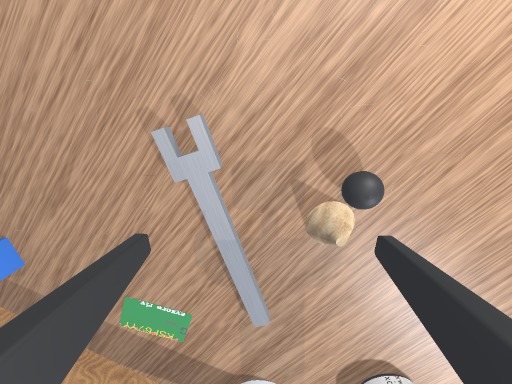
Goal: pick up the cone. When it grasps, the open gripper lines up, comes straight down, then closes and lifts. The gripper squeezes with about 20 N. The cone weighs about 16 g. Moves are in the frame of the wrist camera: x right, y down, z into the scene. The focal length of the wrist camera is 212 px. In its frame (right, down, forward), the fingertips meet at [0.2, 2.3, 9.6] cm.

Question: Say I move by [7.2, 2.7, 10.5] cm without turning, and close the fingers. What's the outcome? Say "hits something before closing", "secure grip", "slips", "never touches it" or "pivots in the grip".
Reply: slips

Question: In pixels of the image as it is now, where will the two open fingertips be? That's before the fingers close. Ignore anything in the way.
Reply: [280, 244] and [389, 245]

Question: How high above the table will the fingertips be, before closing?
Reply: 2.2 cm
